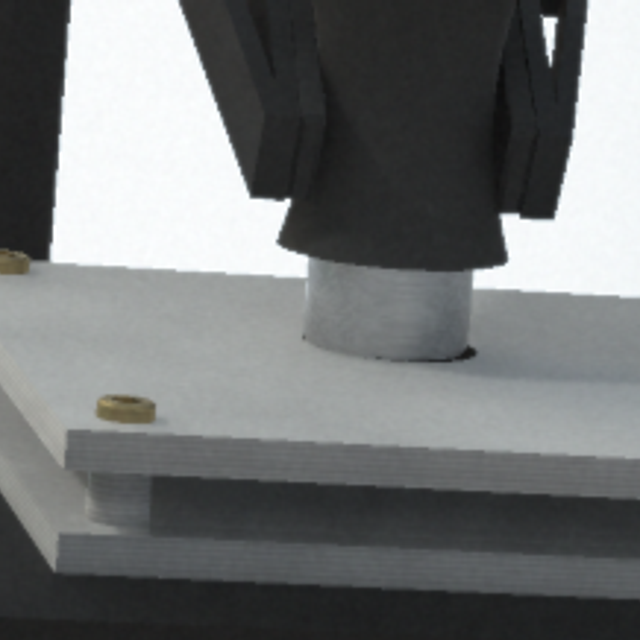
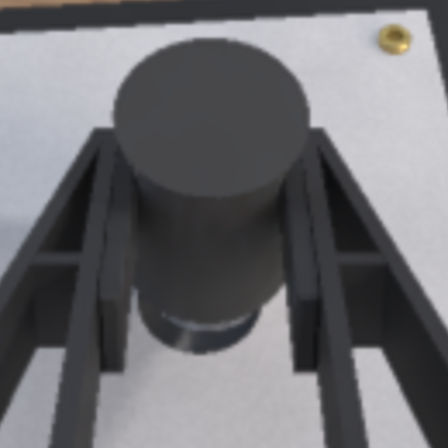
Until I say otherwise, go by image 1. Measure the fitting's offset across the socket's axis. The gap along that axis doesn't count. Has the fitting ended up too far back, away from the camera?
No
